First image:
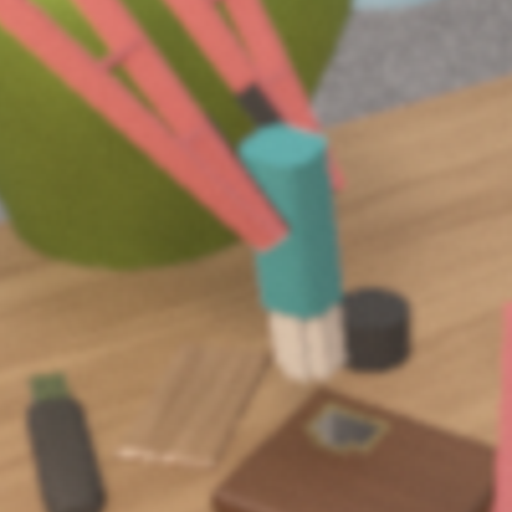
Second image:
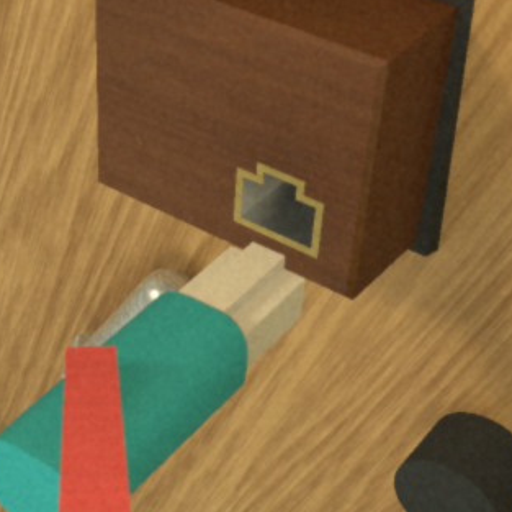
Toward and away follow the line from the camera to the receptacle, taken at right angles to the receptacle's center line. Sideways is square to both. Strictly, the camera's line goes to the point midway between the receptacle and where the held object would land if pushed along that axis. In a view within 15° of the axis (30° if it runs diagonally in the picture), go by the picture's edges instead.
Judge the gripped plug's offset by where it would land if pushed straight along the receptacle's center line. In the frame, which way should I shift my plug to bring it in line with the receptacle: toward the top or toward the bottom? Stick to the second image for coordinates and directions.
top

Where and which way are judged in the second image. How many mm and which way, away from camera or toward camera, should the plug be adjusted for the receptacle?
4.0 mm away from the camera.

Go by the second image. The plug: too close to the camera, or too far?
Too close

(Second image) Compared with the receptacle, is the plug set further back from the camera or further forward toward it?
Further forward
